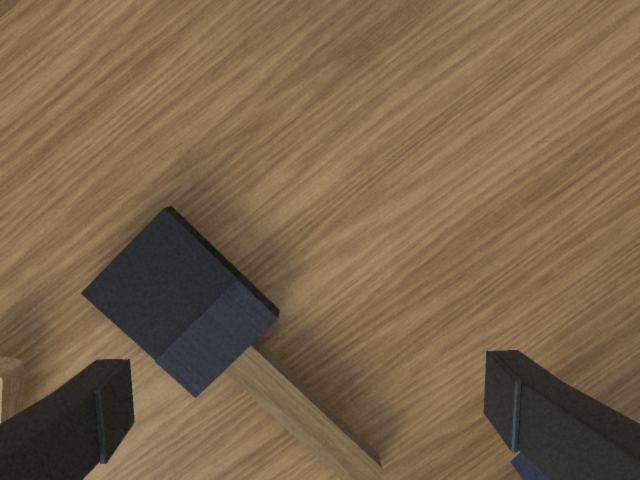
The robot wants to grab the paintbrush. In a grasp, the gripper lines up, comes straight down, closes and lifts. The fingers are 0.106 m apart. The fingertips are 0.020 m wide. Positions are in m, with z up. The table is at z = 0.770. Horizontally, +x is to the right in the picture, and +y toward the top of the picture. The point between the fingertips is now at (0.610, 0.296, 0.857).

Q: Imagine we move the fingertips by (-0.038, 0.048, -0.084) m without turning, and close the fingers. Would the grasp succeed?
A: No

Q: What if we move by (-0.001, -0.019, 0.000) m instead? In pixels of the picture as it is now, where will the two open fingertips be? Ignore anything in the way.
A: (133, 449) and (478, 439)

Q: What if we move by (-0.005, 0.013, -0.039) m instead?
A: (154, 310) and (434, 305)

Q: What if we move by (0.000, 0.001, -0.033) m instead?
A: (165, 345) and (451, 339)

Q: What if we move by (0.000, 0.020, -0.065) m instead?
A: (185, 277) and (431, 272)

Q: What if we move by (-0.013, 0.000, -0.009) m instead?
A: (102, 377) and (433, 369)

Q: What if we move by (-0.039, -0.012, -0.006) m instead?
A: (15, 419) and (353, 410)

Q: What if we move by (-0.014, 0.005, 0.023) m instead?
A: (41, 413) and (464, 403)
